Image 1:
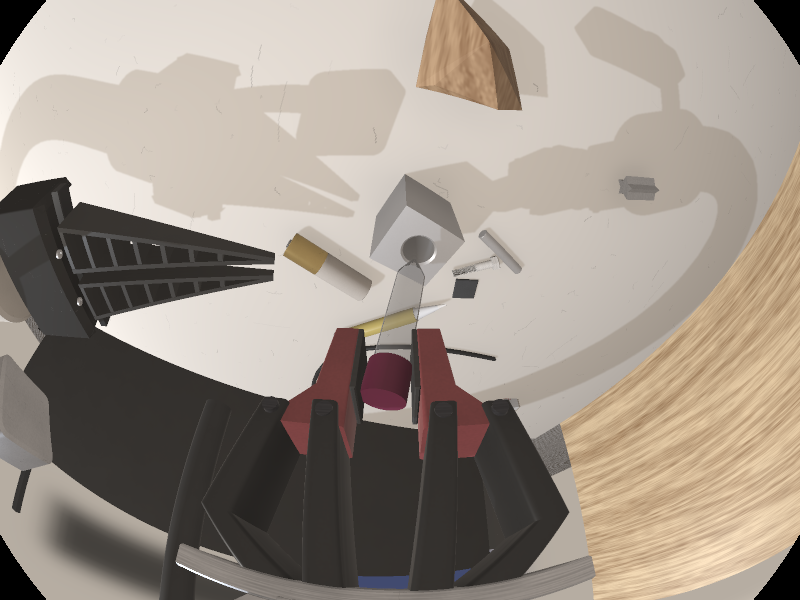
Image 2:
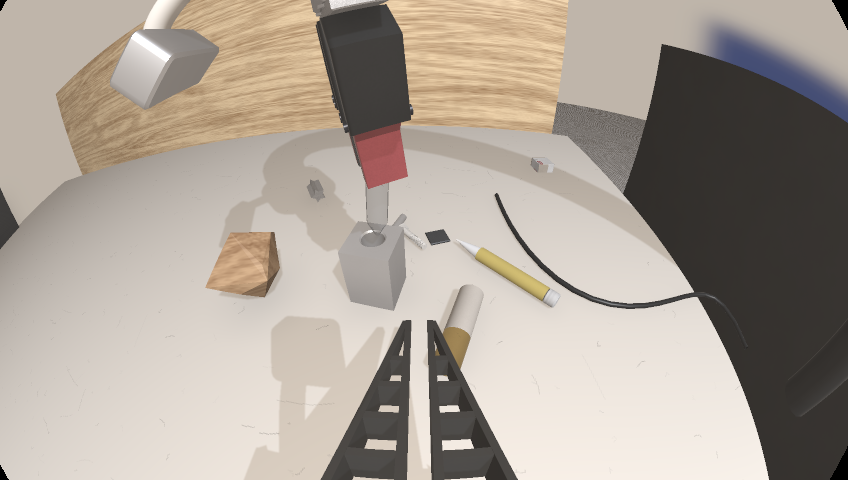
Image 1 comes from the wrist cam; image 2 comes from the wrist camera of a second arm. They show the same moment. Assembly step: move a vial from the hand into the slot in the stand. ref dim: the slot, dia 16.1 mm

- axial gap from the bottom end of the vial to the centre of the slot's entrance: 4.7 mm
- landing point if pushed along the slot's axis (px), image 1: (413, 256)
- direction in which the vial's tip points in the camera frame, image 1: [0.17, -0.69, 0.70]
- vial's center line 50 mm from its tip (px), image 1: (395, 342)
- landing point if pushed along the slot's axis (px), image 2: (378, 239)
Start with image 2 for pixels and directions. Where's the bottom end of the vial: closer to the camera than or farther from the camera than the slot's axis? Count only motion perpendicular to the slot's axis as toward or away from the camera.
closer
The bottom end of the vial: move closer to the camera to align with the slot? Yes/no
no
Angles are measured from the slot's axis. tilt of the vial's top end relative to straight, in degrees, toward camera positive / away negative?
+9°
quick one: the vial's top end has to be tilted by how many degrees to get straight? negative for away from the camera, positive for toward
-9°
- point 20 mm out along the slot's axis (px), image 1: (421, 275)
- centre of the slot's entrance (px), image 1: (418, 251)
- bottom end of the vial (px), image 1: (414, 261)
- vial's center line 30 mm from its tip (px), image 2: (377, 198)
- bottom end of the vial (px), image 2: (377, 233)
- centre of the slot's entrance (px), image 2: (372, 238)
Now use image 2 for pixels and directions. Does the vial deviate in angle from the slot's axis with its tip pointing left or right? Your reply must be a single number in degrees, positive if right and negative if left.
-4
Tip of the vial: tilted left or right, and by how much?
Left by 4°
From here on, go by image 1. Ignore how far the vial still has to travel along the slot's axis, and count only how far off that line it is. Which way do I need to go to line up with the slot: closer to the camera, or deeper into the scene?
Closer to the camera.
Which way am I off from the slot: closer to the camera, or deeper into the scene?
Deeper into the scene.
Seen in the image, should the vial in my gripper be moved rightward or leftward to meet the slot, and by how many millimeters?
Rightward, 2.7 mm
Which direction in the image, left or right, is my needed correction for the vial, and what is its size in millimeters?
Right, 2.7 mm
